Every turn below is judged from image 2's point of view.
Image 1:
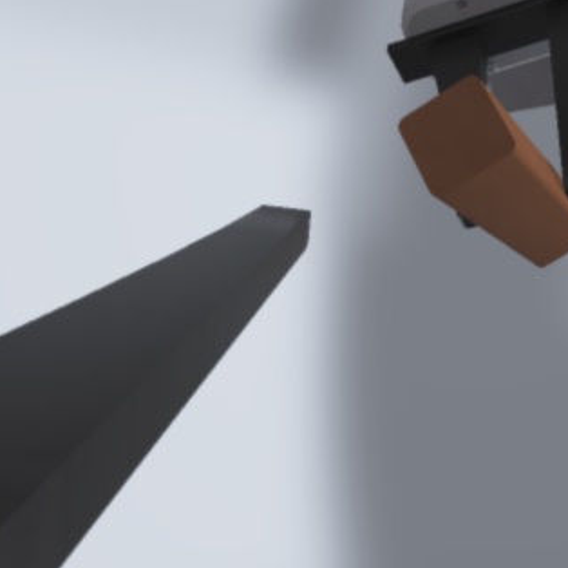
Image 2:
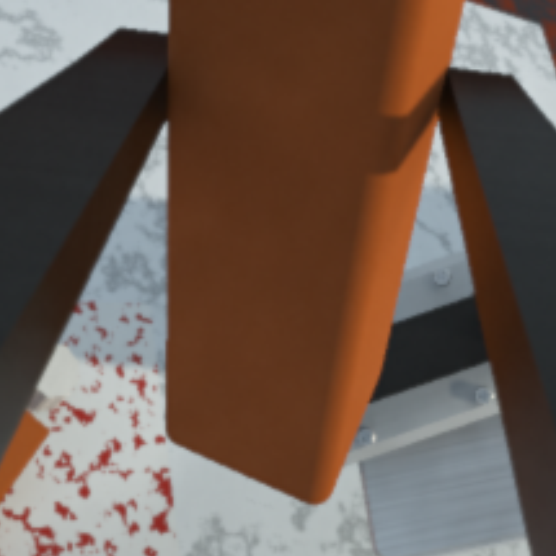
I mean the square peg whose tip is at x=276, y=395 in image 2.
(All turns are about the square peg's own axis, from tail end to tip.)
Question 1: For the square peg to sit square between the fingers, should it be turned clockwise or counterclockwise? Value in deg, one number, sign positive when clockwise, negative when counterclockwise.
-17
